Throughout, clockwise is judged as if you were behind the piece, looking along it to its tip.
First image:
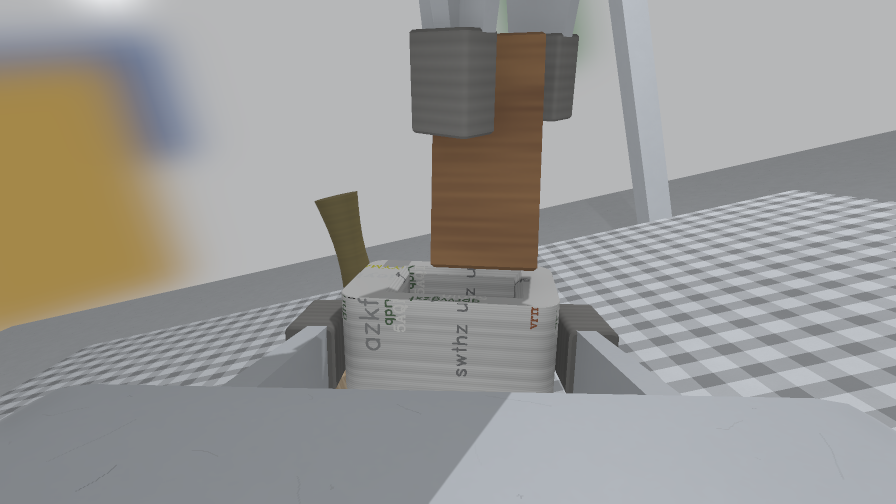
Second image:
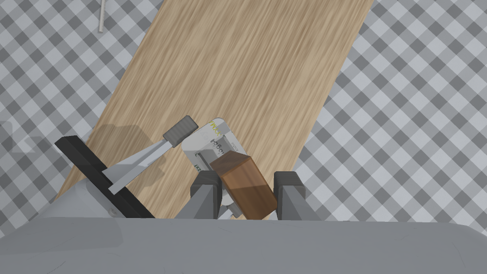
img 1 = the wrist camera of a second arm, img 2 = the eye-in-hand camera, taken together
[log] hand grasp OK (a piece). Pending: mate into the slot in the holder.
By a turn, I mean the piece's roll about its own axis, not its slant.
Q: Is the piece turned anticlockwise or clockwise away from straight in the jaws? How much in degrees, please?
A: Anticlockwise, 33°

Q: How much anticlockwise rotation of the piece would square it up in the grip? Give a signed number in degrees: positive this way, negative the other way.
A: -33
